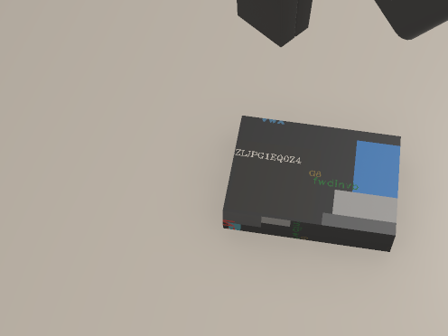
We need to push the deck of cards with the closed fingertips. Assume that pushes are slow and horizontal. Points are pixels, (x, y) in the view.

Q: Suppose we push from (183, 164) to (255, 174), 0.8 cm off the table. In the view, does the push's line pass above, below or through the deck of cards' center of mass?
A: Through it

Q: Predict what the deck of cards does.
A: It slides along with almost no turn.
